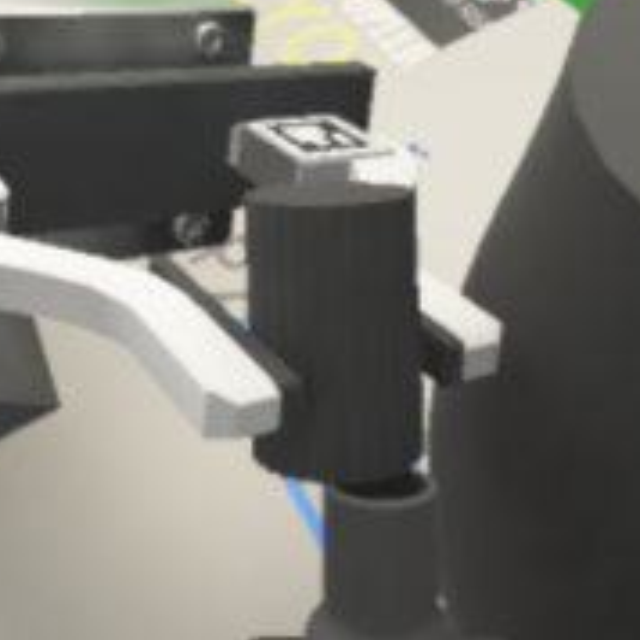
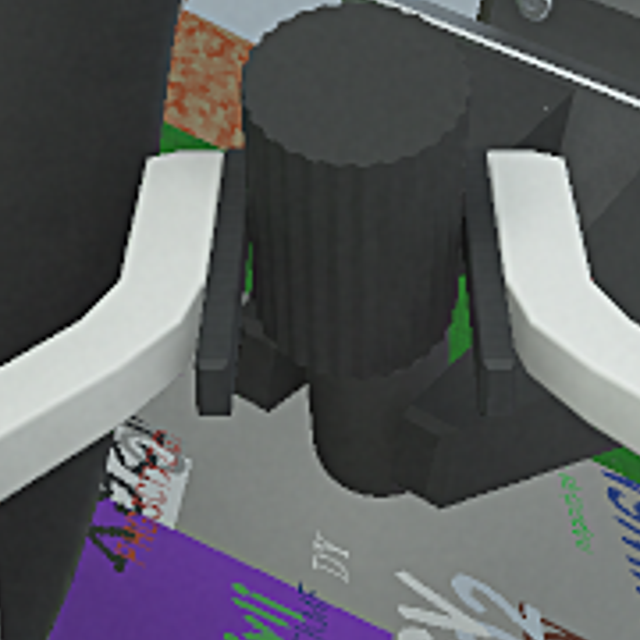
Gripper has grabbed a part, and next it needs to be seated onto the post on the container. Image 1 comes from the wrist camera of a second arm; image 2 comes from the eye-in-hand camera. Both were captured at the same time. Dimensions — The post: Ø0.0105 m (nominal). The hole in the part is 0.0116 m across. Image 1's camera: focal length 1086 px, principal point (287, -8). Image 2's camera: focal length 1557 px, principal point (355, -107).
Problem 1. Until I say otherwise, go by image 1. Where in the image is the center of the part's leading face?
(338, 449)

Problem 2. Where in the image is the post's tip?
(380, 483)

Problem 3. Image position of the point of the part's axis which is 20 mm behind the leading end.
(331, 239)

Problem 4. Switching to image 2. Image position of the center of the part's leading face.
(355, 291)

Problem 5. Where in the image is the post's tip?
(367, 219)

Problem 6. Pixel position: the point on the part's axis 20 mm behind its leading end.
(355, 123)

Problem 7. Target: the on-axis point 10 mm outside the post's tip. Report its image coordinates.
(362, 141)

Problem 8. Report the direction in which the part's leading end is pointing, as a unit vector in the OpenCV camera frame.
[0.00, 0.79, 0.62]

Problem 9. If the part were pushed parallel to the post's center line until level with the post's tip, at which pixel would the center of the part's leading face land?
(355, 296)

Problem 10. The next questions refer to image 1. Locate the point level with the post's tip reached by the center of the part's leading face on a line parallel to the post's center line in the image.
(338, 455)

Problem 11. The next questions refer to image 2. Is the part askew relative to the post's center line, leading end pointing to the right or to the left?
left

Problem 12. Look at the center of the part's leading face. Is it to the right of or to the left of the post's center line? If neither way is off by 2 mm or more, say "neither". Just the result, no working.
neither

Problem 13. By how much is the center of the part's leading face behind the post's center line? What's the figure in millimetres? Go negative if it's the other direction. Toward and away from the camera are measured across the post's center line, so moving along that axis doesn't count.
-7.9

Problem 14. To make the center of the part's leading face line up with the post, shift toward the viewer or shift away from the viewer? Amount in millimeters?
away, 7.9 mm
